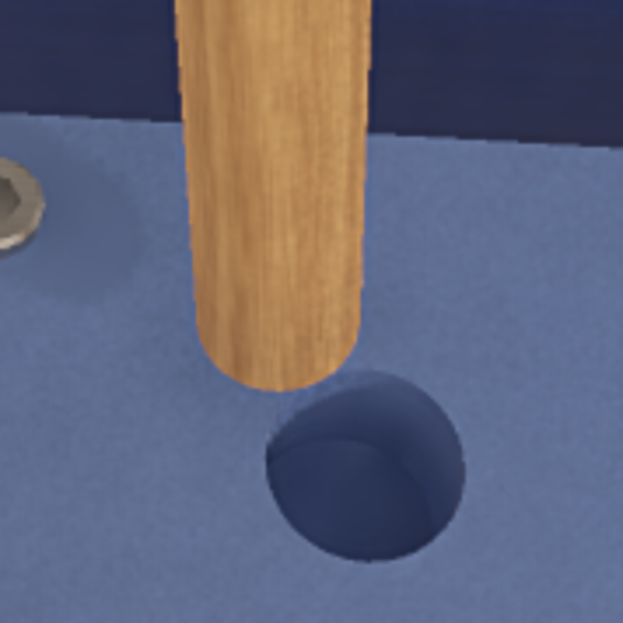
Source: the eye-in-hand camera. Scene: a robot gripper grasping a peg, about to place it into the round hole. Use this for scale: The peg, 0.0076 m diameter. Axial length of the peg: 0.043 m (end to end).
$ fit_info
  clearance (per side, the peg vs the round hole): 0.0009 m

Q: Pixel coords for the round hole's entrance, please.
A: (365, 463)
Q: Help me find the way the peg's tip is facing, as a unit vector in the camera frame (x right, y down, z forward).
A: [0.01, 0.62, 0.78]
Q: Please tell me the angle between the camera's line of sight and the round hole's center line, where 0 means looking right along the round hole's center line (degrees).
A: 23 degrees
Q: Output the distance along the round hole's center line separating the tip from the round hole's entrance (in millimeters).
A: 4.0 mm
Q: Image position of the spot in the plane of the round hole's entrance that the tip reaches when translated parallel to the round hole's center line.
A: (268, 358)
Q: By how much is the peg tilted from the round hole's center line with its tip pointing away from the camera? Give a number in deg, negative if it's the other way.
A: -1
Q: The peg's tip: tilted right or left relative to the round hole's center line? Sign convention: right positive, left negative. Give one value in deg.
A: 8
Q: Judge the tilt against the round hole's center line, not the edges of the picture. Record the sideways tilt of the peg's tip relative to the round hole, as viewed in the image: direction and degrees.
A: Right, 8°
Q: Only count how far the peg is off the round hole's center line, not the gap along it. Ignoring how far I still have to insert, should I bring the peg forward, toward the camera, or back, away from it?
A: I should bring it forward.
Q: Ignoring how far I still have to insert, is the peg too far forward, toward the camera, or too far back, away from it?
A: It's too far back.
